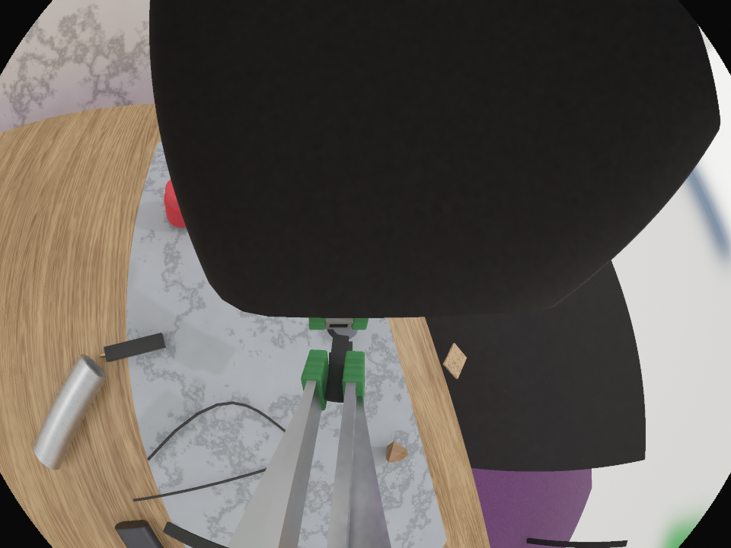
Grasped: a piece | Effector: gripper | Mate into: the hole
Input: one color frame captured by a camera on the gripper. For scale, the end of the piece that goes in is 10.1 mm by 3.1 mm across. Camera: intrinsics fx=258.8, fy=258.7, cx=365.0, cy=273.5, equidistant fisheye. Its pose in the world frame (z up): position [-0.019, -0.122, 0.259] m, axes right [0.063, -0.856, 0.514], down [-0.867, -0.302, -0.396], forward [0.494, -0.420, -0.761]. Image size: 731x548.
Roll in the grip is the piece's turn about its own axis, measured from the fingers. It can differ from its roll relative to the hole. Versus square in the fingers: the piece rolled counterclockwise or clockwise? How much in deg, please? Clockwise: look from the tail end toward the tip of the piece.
Can't tell exactly from this view: somewhere between 24° clockwise and 7° counterclockwise. I'd look again from closer, or from another side.

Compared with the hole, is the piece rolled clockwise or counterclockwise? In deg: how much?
Can't tell exactly from this view: somewhere between 9° clockwise and 21° counterclockwise. I'd look again from closer, or from another side.

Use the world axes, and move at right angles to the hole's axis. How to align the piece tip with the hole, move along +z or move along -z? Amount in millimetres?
1.1 mm -z

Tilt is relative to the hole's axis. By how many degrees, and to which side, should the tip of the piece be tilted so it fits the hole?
9° to the left

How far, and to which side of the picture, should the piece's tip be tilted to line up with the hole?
9° to the left

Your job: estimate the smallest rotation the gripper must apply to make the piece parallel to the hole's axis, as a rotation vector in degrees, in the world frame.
[3, -6, 13]

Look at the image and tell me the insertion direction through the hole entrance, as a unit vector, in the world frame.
[0.97, 0.10, -0.21]

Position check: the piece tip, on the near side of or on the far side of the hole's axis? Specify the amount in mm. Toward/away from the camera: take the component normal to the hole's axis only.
0.8 mm to the near side

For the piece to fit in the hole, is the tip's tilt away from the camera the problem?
Yes

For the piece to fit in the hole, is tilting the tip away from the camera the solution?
No
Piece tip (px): (340, 336)
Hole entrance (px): (338, 325)
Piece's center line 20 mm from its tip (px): (338, 363)
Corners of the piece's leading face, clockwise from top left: (333, 333), (348, 335), (347, 338), (333, 336)
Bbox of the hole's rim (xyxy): [329, 324, 347, 327]
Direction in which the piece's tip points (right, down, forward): [0.02, -0.65, 0.76]
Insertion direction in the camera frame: [-0.13, -0.79, 0.60]
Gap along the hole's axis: 7.9 mm
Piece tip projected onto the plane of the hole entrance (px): (339, 325)
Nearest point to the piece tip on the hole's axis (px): (339, 336)
